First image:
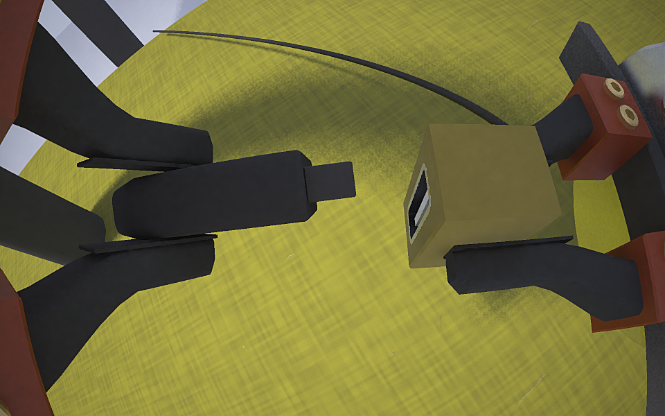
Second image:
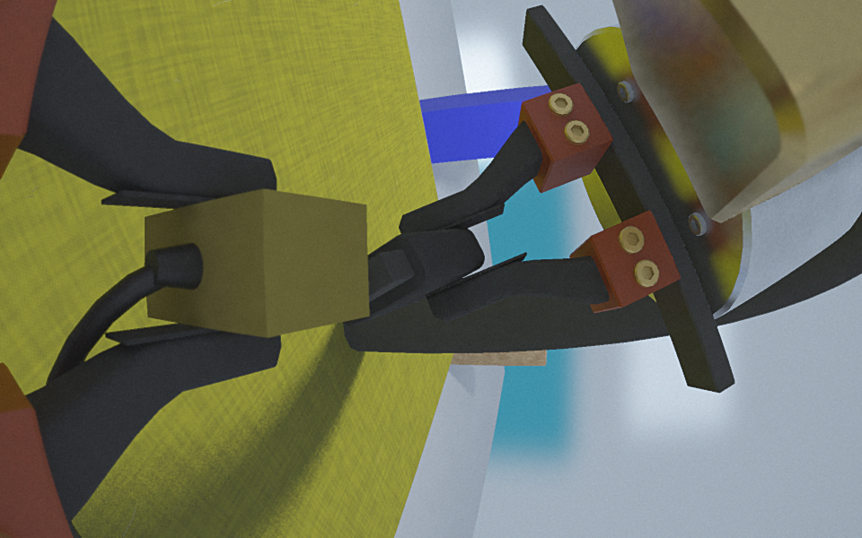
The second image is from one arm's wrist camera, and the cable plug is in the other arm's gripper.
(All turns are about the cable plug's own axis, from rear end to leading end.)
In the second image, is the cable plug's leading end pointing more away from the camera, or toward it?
Toward

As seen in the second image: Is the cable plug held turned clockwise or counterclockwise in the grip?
Counterclockwise

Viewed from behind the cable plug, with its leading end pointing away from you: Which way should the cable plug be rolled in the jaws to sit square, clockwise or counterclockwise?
Counterclockwise
